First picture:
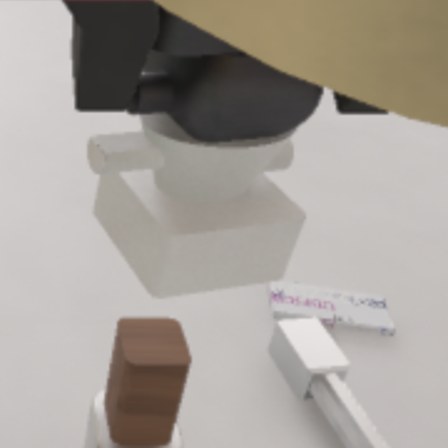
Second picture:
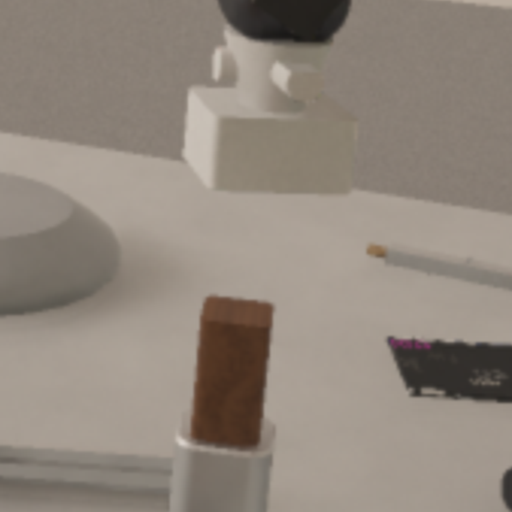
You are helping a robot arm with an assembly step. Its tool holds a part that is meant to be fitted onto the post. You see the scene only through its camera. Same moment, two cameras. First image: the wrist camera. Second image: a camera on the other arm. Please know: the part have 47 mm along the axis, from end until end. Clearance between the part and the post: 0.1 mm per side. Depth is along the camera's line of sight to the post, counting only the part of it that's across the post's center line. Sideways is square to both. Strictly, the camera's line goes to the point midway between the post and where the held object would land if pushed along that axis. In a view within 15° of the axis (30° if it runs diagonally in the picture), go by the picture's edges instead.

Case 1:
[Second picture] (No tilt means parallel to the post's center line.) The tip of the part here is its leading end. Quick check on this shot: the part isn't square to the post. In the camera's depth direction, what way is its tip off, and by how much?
Toward the camera, 3°
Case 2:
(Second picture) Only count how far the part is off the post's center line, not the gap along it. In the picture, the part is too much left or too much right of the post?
Too much right
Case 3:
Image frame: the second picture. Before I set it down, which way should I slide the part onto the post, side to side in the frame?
Left
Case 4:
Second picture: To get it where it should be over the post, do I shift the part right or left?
left
